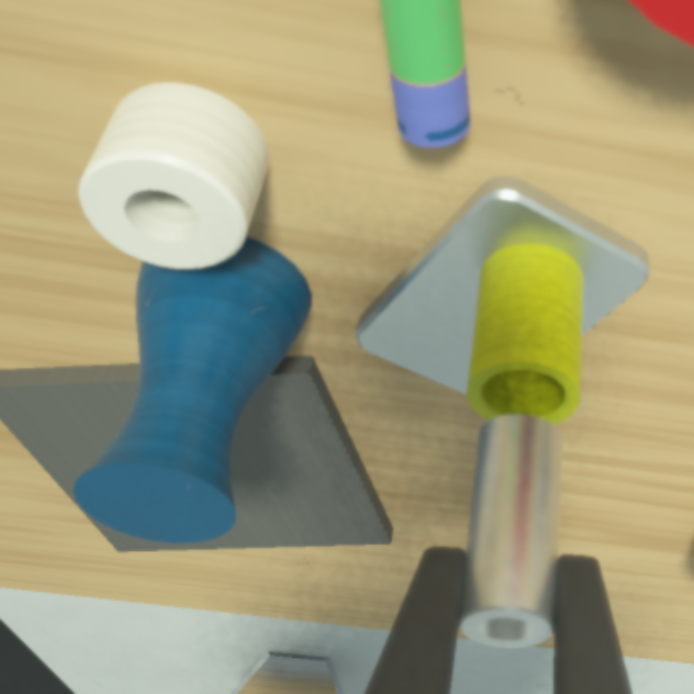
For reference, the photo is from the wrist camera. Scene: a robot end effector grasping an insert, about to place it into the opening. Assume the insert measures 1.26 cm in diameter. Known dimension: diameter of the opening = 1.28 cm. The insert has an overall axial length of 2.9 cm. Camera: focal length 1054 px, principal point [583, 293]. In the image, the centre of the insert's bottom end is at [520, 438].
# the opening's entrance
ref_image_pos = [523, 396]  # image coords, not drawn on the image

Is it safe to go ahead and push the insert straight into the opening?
Yes. It's lined up and straight, so push it straight in.
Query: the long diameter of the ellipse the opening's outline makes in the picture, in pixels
83
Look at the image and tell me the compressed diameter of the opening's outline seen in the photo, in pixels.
49
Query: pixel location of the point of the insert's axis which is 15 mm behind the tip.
[513, 529]
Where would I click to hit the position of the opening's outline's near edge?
[525, 371]
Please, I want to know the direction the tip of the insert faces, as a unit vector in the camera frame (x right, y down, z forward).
[0.02, -0.75, 0.66]
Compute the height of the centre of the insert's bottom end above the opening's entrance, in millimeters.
8
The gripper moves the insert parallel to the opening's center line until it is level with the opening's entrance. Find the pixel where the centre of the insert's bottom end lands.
[523, 396]
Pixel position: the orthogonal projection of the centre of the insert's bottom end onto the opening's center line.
[520, 438]
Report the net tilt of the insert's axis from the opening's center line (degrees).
0
